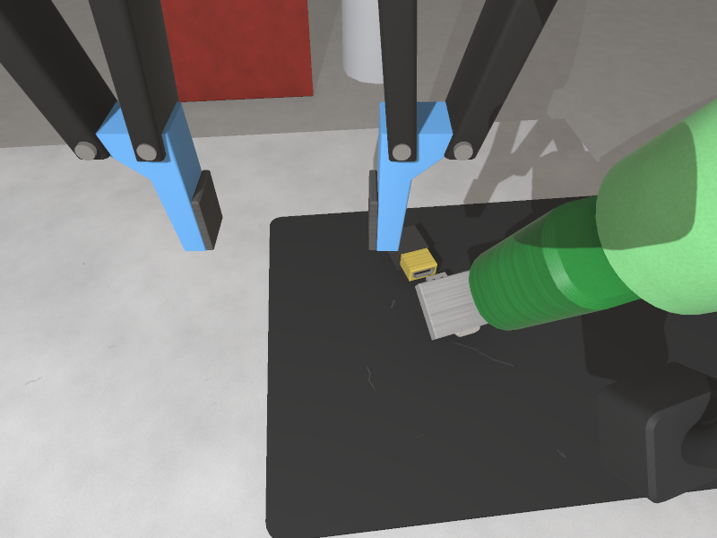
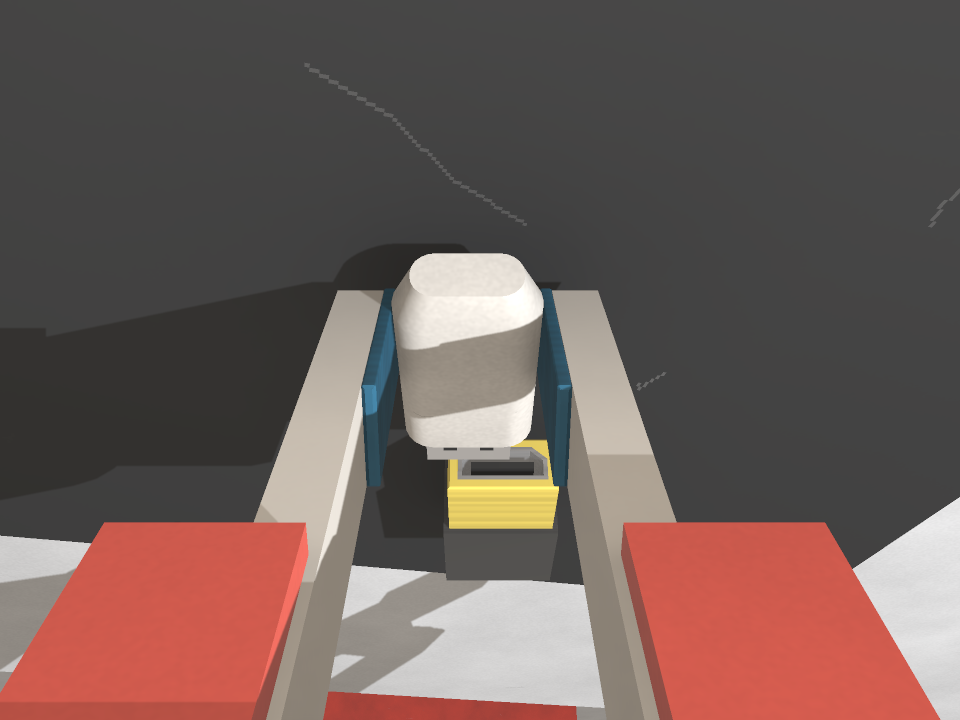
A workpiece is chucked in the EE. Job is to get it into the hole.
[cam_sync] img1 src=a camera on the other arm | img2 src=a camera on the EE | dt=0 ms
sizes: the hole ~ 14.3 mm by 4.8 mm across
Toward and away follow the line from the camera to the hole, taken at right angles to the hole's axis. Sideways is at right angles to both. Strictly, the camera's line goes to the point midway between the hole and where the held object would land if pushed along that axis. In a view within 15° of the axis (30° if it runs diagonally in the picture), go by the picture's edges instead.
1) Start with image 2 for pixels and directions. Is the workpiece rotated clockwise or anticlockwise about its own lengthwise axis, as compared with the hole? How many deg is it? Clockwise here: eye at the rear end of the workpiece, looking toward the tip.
0.0°
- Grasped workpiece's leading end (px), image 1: (434, 276)
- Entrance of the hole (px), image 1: (423, 273)
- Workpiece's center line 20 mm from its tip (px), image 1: (448, 298)
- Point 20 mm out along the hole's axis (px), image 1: (436, 294)
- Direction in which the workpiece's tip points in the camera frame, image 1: [-0.33, -0.69, 0.64]
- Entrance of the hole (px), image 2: (502, 463)
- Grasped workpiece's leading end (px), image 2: (468, 448)
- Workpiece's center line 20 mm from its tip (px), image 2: (468, 386)
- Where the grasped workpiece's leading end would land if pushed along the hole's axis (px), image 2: (468, 462)
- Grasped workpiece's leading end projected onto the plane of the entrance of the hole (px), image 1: (431, 271)
